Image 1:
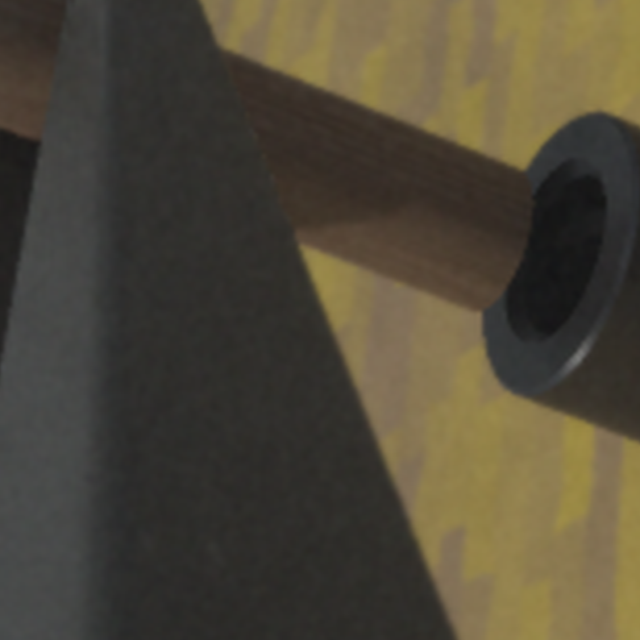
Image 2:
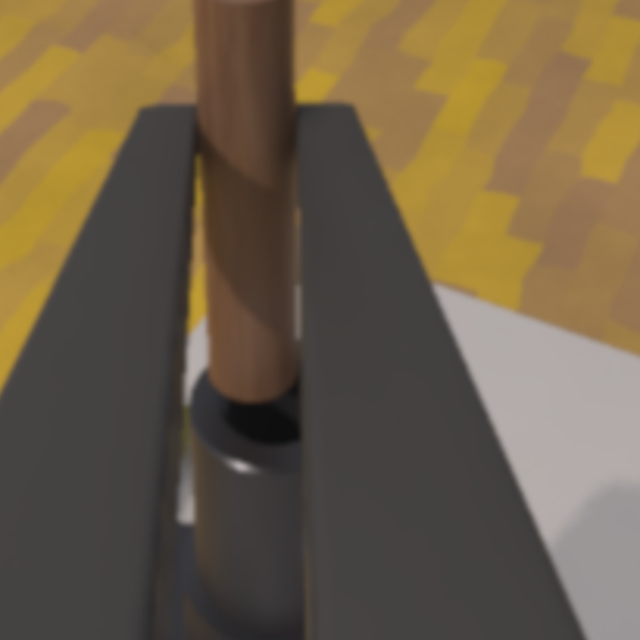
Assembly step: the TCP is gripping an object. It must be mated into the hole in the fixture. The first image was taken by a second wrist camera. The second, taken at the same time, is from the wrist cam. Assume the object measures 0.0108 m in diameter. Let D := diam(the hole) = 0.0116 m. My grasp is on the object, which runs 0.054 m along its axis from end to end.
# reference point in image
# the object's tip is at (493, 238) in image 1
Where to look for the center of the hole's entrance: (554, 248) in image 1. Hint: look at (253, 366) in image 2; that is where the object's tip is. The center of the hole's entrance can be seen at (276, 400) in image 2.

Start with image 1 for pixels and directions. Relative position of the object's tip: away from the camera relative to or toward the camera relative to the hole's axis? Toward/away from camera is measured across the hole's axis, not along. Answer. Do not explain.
away
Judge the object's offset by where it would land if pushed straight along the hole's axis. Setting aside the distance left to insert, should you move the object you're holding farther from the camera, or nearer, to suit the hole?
Nearer
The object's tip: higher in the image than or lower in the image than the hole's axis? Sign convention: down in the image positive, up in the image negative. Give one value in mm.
0.9
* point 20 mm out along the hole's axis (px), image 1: (308, 150)
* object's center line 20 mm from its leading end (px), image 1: (250, 141)
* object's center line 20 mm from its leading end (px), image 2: (249, 233)
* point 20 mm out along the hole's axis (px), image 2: (273, 268)
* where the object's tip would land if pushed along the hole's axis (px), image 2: (254, 385)
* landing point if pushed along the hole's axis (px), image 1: (530, 253)
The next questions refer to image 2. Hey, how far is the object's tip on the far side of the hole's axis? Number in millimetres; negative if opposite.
2.3
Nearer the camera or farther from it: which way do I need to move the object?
Nearer the camera.
